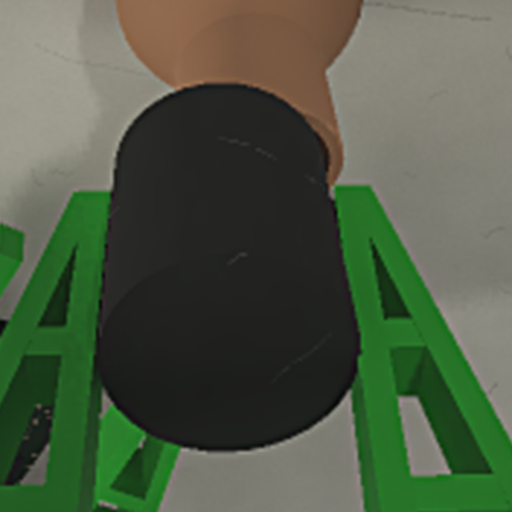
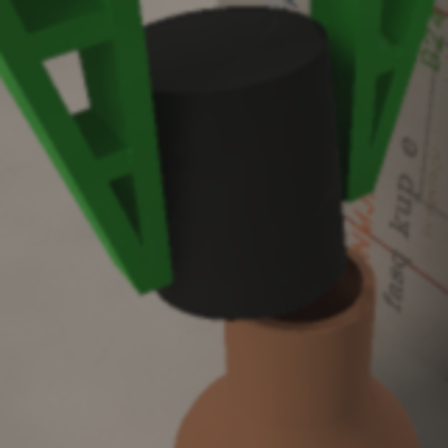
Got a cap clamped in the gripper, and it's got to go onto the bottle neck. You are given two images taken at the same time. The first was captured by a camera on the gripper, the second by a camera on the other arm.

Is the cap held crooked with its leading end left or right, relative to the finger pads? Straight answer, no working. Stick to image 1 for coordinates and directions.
Left
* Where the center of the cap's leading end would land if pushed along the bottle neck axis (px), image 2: (250, 283)
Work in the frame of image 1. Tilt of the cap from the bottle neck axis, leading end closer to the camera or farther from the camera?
Farther
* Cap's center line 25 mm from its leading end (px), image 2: (221, 81)
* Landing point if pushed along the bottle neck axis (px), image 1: (217, 152)
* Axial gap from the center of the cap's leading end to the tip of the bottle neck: 3.1 mm
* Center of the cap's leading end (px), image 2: (249, 265)
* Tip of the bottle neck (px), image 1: (263, 166)
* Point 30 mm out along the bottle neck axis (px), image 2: (302, 75)
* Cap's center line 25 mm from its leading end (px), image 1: (227, 324)
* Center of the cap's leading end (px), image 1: (218, 170)
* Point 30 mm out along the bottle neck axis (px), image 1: (293, 383)
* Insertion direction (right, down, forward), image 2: [-0.03, 0.71, 0.70]
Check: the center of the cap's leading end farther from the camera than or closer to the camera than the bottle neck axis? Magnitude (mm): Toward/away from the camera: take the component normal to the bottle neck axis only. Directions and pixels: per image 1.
Closer, 3.4 mm
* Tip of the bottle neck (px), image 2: (299, 280)
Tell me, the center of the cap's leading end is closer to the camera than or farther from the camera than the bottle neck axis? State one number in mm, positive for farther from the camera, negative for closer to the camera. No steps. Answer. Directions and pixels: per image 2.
-0.7
